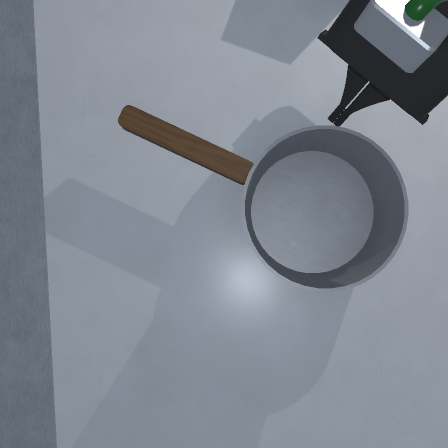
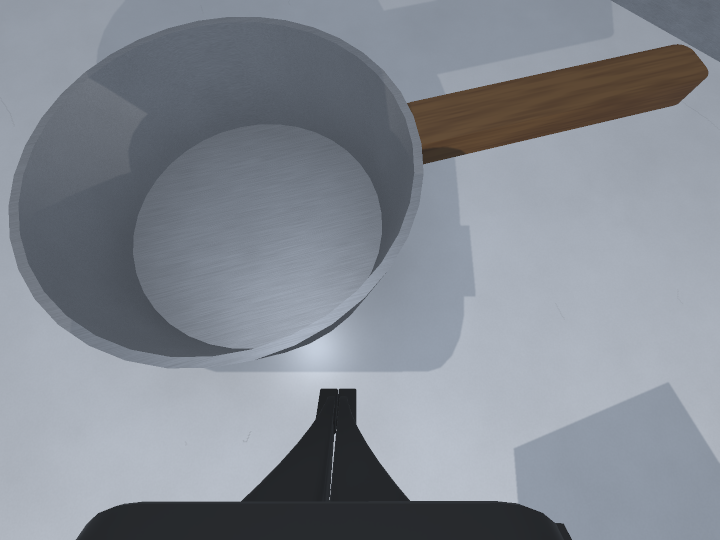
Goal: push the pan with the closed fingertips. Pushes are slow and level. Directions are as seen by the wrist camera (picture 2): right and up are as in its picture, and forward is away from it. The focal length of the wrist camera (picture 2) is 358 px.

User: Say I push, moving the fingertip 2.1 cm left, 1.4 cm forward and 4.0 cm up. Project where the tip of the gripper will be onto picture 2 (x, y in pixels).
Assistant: [294, 298]

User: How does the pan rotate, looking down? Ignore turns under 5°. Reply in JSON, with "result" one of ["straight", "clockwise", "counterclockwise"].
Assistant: {"result": "straight"}
